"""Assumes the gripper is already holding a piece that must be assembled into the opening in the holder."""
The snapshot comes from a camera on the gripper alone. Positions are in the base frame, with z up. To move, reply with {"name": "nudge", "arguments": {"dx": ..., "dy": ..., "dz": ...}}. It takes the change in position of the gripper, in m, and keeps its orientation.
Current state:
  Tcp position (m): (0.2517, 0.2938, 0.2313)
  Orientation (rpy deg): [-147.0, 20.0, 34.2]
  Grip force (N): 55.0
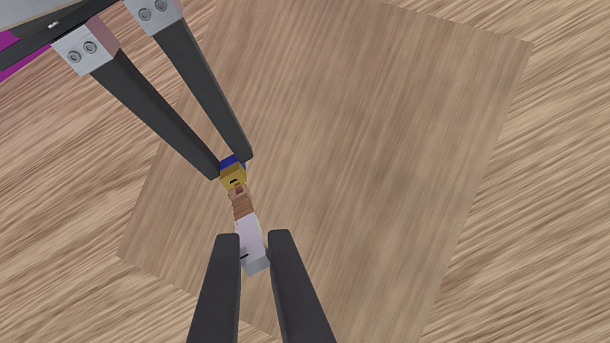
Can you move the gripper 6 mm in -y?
{"name": "nudge", "arguments": {"dx": 0.0000, "dy": -0.0060, "dz": 0.0000}}
